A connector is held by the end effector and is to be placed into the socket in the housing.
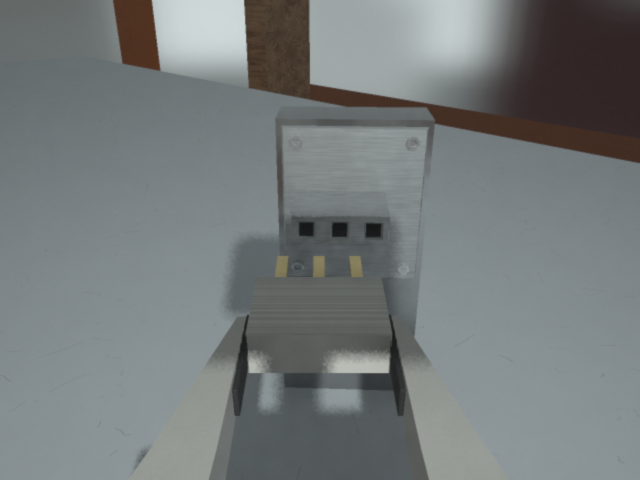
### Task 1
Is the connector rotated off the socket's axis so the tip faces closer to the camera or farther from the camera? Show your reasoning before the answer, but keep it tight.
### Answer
If it were straight, the connector would be seen about 28° from end-on
It's seen about 31° from end-on
Its tail end leans 31 - 28 = 3° farther from the camera, so its tip points closer to the camera
=> closer
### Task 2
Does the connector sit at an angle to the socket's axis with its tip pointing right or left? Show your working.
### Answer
Tip at [318, 260]
30 mm back along its center line: [318, 313]
If it were straight, that would be at [314, 309]
The difference has a component of 4.7 px right
At about 3.5 px/mm, that's 4.7 / 3.5 = 1.3 mm
Its tail end leans asin(1.3 / 30) = 2° that way, so its tip points left
=> left
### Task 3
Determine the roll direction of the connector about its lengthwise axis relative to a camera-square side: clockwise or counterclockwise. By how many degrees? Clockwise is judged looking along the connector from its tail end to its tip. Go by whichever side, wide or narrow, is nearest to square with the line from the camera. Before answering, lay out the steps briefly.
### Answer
Across its tip, its midline runs from [277, 260] to [360, 260]
Square to the camera, that would run from [277, 260] to [360, 260]
So it's rolled about 0°
=> 0°
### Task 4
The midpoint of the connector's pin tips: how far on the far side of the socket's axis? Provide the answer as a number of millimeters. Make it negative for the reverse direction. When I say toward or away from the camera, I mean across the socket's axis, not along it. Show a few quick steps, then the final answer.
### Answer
Tip at [318, 260], socket at [339, 230]
Gap along the axis ≈ 14.3 mm
Pushed straight in, it lands at [320, 242]
Its miss has a component of 12.3 px farther from the camera
Scale that way ≈ 2.53 px/mm
Offset = 12.3 / 2.53 = 4.9 mm
=> 4.9
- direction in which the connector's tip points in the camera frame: [0.00, -0.47, 0.88]
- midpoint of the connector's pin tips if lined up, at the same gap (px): [339, 248]
